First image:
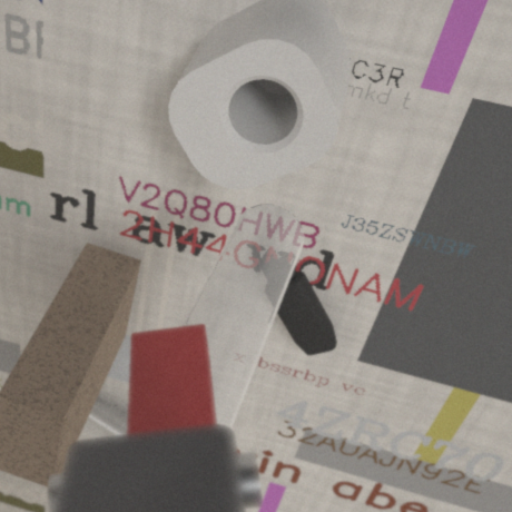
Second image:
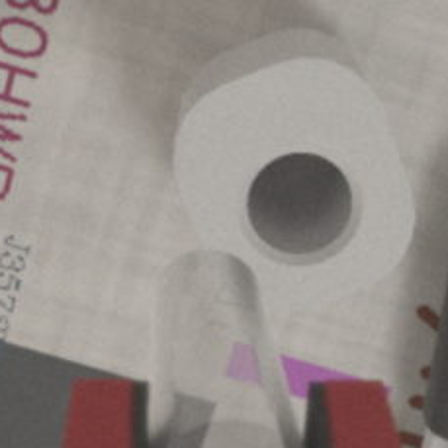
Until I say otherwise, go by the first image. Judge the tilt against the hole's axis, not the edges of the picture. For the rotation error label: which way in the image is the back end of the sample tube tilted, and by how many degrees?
Left, 4°

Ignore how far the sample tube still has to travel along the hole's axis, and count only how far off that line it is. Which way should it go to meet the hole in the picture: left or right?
Left

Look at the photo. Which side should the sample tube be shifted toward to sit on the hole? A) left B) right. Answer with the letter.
A

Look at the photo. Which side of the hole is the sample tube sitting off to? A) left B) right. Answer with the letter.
B

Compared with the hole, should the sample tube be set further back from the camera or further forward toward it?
Further forward

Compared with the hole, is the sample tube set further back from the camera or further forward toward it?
Further back

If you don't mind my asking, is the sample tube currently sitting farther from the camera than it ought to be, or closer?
farther
